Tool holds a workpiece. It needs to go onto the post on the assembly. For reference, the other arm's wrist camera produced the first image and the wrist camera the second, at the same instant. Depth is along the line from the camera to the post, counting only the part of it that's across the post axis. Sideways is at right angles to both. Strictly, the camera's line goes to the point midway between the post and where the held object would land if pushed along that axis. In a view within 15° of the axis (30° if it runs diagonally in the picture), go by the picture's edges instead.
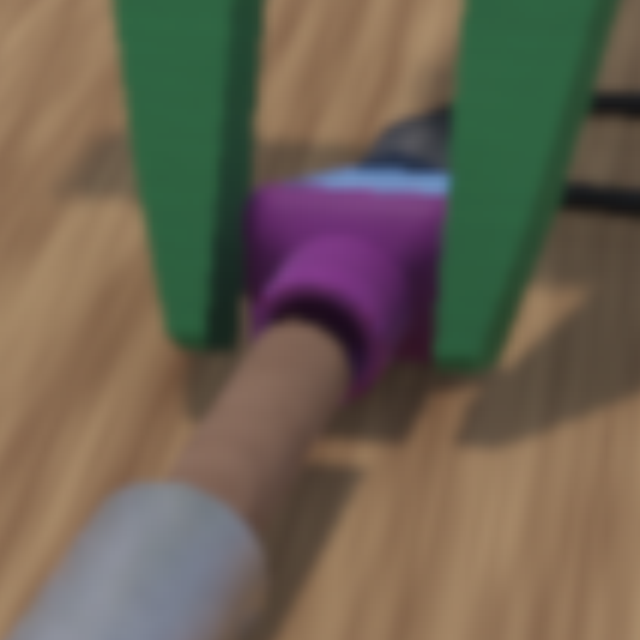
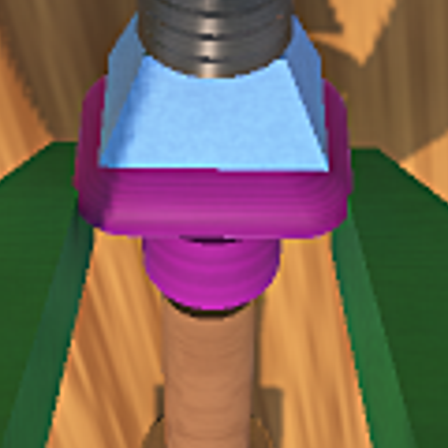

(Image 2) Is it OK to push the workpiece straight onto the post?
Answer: Yes. It's lined up and straight, so push it straight on.
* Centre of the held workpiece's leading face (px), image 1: (316, 344)
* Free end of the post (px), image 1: (300, 369)
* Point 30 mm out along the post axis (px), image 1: (378, 246)
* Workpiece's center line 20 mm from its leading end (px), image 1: (368, 262)
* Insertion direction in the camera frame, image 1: [-0.25, 0.40, -0.88]
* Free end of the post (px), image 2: (209, 279)
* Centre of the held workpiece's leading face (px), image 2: (211, 254)
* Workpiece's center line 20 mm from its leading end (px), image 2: (213, 130)
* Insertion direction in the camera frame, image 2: [0.00, 0.76, 0.65]
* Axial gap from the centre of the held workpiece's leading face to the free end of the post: 5.0 mm
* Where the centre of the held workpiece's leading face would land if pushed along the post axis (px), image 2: (211, 282)
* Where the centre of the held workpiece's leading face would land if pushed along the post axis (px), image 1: (301, 366)
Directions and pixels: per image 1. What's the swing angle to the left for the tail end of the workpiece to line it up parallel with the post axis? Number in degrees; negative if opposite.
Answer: 0
